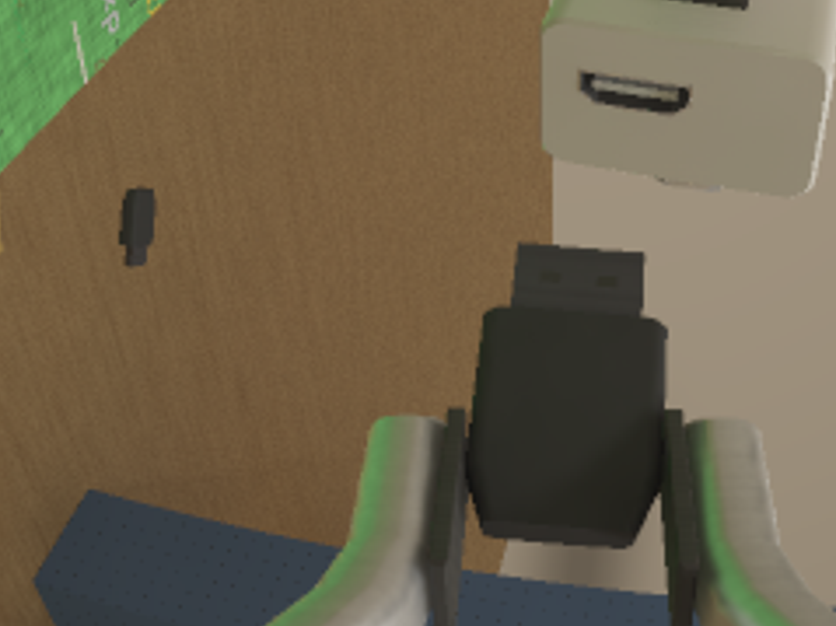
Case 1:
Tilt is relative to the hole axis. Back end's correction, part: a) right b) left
b
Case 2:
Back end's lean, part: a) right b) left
a
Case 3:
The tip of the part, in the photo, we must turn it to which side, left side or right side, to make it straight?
right
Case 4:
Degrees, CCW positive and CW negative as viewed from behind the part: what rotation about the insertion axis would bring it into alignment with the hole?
4°
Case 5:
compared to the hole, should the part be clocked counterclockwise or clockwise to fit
counterclockwise
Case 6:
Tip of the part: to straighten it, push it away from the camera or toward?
Away
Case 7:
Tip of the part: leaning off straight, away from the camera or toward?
Toward
